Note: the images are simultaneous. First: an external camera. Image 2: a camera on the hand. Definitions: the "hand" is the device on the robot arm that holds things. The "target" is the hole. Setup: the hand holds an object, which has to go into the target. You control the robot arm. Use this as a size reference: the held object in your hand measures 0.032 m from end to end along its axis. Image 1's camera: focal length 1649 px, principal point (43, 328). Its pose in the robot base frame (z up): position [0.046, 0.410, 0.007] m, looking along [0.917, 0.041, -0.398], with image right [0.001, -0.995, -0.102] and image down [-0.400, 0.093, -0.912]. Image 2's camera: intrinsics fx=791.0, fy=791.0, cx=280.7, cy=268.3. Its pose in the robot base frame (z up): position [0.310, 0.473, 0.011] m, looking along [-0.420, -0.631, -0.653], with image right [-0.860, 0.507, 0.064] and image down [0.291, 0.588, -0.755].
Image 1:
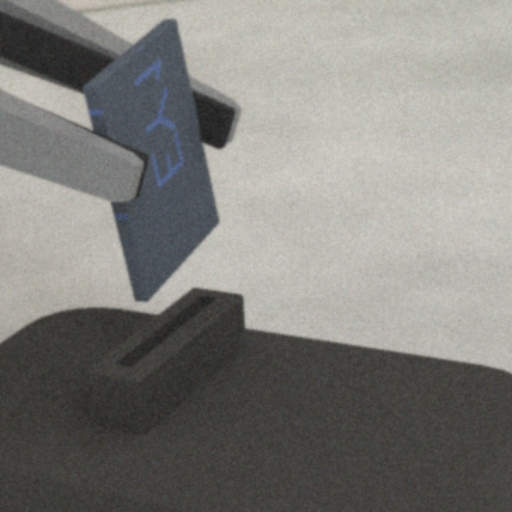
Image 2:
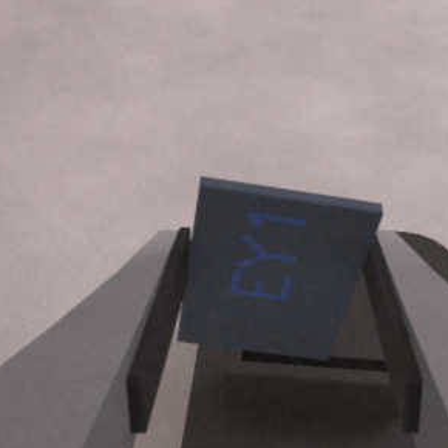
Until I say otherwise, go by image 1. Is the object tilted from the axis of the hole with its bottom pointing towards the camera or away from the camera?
away
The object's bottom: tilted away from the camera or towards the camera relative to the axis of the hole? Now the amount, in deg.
away, 4°
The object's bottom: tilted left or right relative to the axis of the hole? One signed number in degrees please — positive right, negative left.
8
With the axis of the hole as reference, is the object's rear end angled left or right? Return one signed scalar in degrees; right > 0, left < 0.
-8
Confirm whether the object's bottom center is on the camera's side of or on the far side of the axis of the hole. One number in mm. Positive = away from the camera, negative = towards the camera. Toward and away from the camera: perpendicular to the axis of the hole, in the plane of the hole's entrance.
10.6
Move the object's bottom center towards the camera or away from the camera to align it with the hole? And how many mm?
towards, 10.6 mm
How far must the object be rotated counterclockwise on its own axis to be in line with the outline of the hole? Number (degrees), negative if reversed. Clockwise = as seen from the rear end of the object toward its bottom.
-2
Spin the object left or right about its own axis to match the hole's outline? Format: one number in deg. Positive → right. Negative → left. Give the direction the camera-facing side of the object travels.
-2
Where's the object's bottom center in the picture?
(179, 261)
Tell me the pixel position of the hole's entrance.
(167, 329)
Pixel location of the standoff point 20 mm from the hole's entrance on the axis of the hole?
(156, 193)
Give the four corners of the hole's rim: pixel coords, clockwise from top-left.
(114, 364), (201, 295), (217, 298), (130, 367)
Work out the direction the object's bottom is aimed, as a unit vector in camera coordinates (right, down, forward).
[0.24, 0.87, 0.44]
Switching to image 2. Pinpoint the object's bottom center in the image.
(253, 346)
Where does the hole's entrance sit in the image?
(315, 360)
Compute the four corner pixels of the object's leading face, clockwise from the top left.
(177, 331), (327, 350), (328, 361), (176, 342)
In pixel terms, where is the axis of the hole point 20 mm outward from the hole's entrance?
(327, 269)
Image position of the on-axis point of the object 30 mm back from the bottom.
(290, 205)
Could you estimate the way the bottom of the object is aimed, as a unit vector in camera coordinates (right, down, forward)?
[-0.18, 0.68, 0.71]
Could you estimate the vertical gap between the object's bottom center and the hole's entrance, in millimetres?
5.8 mm
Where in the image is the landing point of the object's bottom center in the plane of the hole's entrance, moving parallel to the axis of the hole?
(252, 371)
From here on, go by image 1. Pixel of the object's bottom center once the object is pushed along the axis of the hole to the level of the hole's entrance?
(181, 299)
